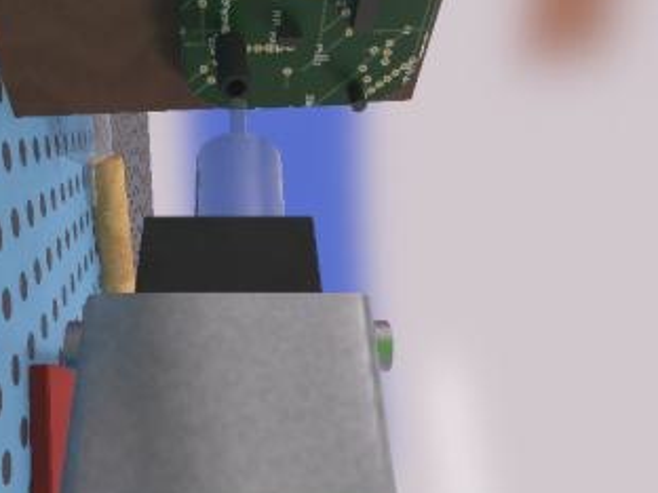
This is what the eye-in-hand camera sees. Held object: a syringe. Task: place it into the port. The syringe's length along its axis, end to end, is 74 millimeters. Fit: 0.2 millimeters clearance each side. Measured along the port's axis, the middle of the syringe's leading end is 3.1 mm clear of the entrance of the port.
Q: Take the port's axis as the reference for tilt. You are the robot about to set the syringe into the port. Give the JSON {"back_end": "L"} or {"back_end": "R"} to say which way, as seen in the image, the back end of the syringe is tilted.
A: {"back_end": "L"}
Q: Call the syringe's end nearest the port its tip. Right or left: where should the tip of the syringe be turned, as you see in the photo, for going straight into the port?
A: left
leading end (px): (237,103)
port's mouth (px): (235,88)
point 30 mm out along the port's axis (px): (251,207)
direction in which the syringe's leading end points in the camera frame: [0.00, -0.85, 0.53]
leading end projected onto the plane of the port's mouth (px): (236,92)
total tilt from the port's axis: 4.9°
